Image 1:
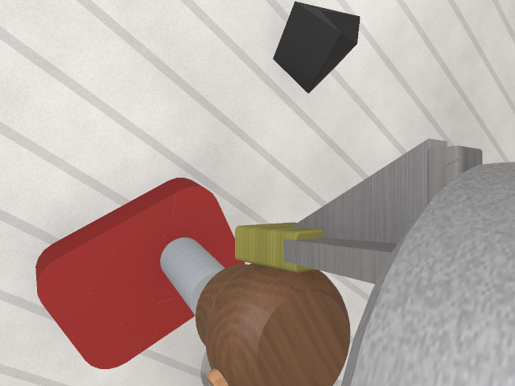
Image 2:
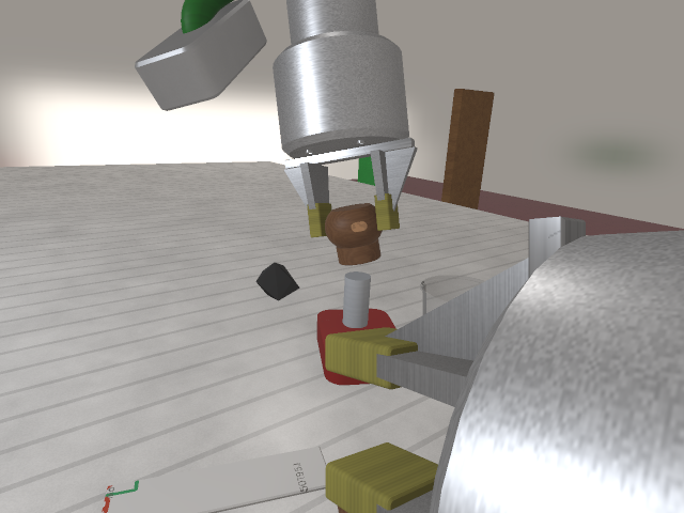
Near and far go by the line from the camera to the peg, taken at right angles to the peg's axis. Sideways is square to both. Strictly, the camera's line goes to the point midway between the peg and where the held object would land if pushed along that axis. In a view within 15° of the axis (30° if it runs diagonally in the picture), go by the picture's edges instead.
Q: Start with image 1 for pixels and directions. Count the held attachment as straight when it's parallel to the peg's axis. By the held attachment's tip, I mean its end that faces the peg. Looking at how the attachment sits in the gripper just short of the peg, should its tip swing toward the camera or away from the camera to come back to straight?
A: Its tip should swing 10° toward the camera.
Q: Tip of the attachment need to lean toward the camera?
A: Yes
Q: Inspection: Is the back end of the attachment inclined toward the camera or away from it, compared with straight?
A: The back end is inclined 10° toward the camera.
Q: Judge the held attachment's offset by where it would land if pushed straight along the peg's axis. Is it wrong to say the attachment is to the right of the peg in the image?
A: No
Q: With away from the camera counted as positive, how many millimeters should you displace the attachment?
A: -1.8 mm
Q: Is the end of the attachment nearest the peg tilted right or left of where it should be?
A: left
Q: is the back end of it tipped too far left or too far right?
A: right
